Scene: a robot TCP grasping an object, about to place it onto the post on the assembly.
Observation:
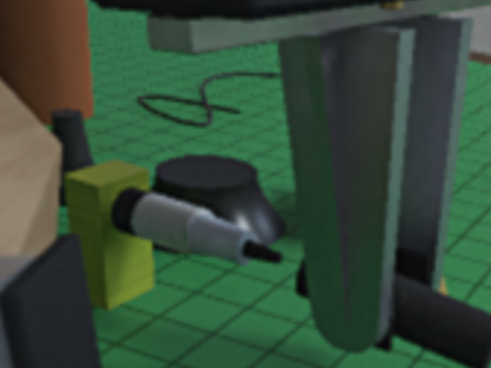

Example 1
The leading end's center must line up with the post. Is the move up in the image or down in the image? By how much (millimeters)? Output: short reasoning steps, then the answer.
Leading end at x=308, y=269, post at x=279, y=258
Gap along the axis ≈ 9.1 mm
Pushed straight on, it lands at x=280, y=259
Its miss has a component of 0.5 px down in the image
Scale that way ≈ 3.69 px/mm
Offset = 0.5 / 3.69 = 0.1 mm
Answer: up, 0.1 mm
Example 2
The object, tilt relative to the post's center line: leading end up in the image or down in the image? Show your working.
Leading end at x=308, y=269
50 mm back along its center line: x=480, y=341
If it were straight, that would be at x=480, y=324
The difference has a component of 15.9 px down in the image
At about 4.02 px/mm, that's 15.9 / 4.02 = 4.0 mm
Its tail end leans asin(4.0 / 50) = 5° that way, so its leading end points up in the image
Answer: up
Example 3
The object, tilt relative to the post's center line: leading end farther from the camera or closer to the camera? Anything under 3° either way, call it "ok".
closer
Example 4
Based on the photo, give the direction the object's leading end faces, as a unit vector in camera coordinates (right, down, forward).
[-0.90, -0.37, 0.24]
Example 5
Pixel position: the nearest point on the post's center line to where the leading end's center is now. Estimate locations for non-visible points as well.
x=307, y=268
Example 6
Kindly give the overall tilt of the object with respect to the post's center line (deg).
9°
